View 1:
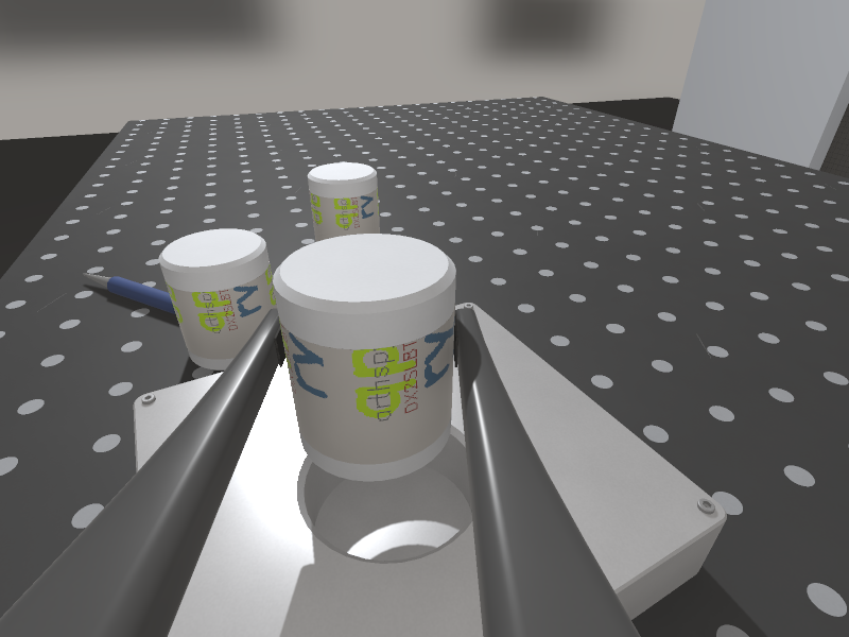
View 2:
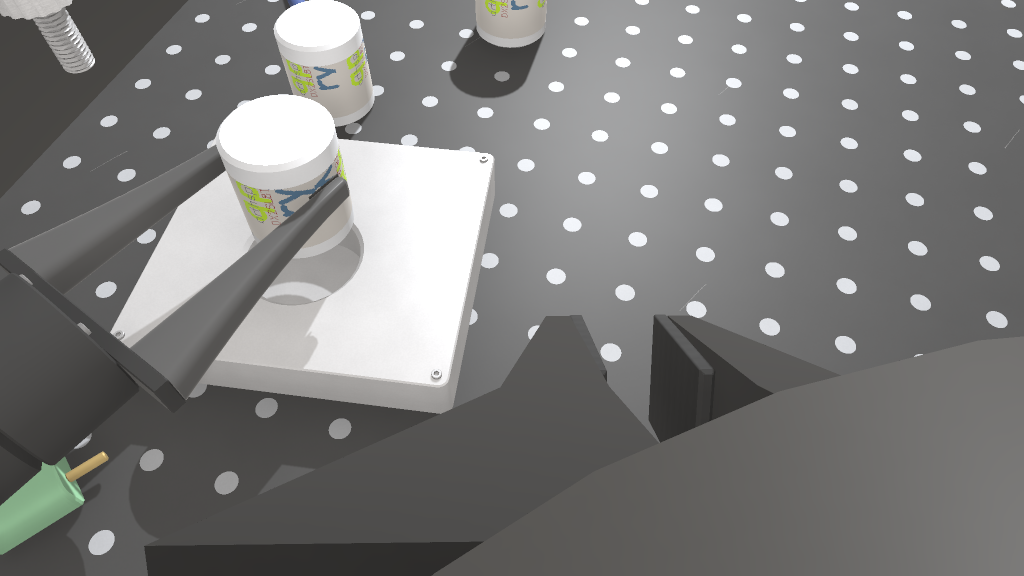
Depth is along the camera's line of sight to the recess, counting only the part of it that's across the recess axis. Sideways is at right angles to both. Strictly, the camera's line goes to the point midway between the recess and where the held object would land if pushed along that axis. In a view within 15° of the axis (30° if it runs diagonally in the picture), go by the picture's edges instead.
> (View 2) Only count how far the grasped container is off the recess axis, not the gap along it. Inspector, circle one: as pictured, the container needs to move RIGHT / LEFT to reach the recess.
Left
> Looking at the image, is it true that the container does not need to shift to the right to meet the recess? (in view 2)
Yes
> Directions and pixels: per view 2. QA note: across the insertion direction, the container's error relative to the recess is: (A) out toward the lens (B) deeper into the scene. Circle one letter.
B
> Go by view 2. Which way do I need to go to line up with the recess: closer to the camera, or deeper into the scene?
Closer to the camera.
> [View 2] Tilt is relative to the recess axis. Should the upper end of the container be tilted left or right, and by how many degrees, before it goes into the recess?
Left, 2 degrees
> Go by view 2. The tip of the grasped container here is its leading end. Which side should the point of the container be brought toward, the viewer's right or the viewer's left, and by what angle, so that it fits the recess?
The viewer's right, 2°
